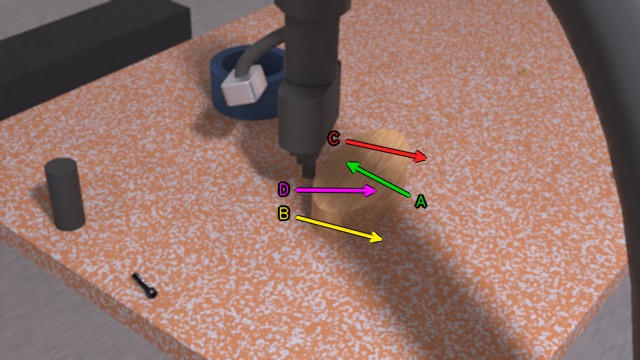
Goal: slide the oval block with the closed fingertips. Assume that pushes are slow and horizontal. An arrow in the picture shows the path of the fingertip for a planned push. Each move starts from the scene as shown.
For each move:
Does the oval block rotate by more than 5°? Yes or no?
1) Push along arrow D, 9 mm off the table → Yes
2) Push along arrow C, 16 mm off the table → Yes
